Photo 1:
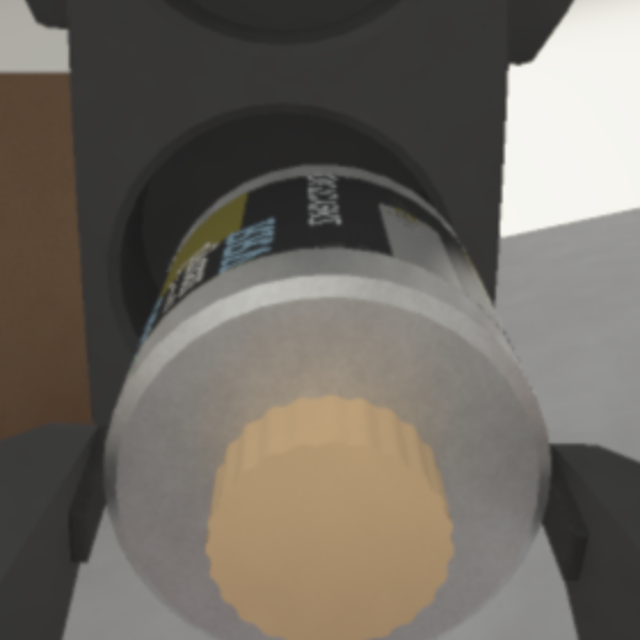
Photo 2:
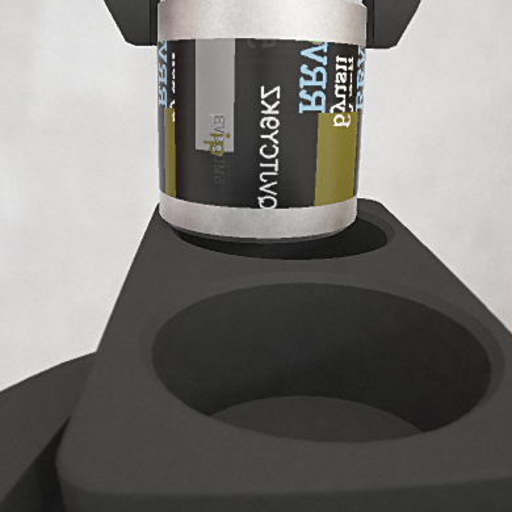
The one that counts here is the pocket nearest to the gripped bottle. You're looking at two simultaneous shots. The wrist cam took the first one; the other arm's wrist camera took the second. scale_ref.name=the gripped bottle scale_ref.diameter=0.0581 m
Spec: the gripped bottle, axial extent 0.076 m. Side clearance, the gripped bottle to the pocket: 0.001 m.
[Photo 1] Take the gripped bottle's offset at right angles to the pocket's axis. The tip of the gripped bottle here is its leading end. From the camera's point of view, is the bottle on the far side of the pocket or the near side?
The far side
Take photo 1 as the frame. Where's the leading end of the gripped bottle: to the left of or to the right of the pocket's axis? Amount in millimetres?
right, 7 mm
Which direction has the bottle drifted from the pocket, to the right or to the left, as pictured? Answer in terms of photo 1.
It has drifted to the right.
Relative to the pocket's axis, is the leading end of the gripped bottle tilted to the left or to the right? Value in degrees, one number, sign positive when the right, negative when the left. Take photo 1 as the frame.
0
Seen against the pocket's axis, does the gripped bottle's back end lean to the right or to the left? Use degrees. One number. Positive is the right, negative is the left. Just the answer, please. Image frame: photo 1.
0
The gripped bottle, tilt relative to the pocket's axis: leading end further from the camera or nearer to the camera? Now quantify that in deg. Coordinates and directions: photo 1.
0 degrees
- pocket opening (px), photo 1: (283, 279)
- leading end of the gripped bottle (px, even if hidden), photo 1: (320, 318)
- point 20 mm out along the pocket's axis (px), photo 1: (281, 319)
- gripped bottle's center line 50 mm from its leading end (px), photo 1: (326, 447)
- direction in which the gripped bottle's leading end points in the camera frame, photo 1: [0.07, -0.38, 0.92]
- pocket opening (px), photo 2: (283, 223)
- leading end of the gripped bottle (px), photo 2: (257, 216)
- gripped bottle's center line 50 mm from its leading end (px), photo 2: (261, 46)
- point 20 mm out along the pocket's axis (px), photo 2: (285, 155)
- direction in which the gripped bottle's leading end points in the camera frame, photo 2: [-0.02, 0.92, 0.40]
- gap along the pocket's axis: 0 mm
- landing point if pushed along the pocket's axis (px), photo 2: (257, 217)
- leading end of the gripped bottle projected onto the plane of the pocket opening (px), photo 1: (320, 318)
